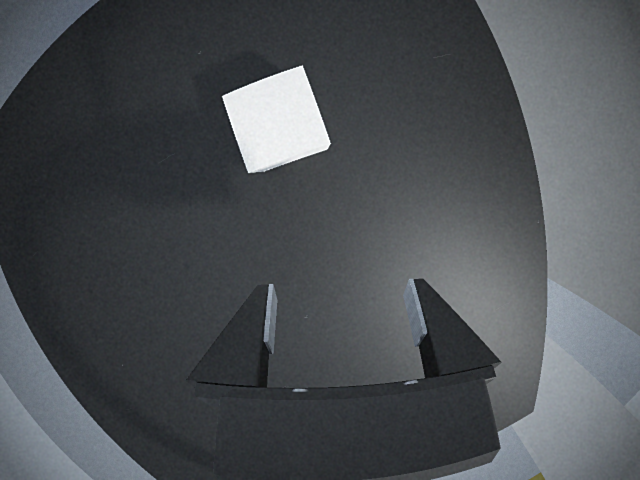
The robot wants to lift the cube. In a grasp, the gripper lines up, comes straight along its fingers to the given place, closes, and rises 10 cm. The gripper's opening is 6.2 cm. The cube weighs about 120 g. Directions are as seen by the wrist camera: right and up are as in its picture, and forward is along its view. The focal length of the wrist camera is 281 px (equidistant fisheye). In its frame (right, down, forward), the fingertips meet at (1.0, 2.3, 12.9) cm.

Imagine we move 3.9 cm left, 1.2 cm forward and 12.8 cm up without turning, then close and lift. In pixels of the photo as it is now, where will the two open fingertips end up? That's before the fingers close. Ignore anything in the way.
(221, 68) and (324, 59)

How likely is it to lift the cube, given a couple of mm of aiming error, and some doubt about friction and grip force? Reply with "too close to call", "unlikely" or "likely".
unlikely
